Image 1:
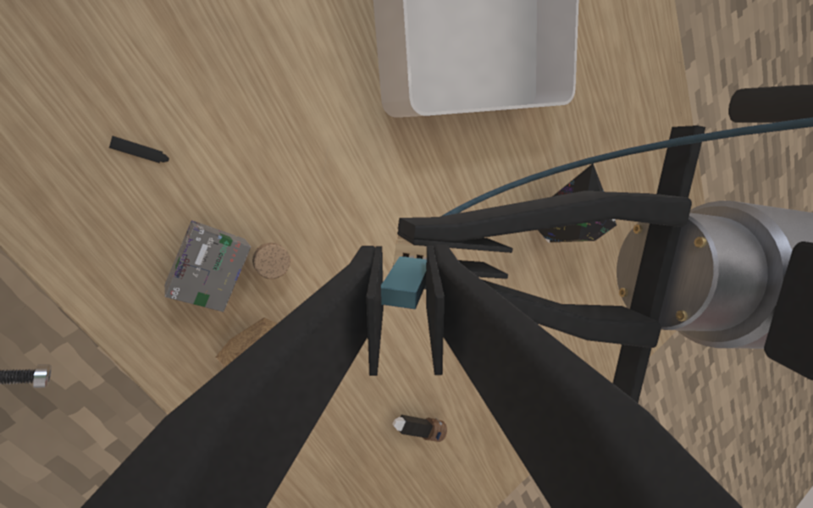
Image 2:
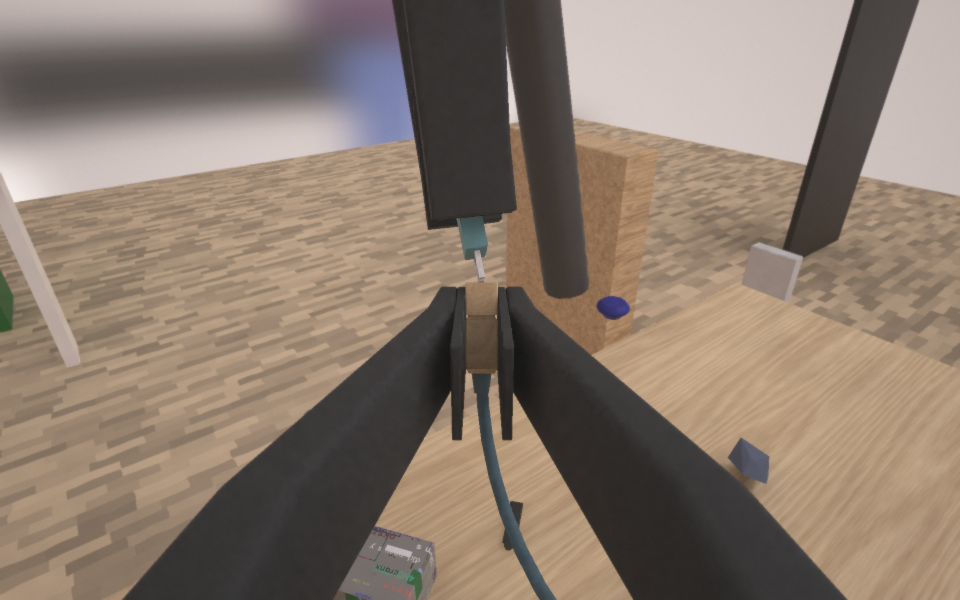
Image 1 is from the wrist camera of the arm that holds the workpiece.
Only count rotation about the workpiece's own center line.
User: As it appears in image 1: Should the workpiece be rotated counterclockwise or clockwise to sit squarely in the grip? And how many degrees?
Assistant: 3 deg counterclockwise
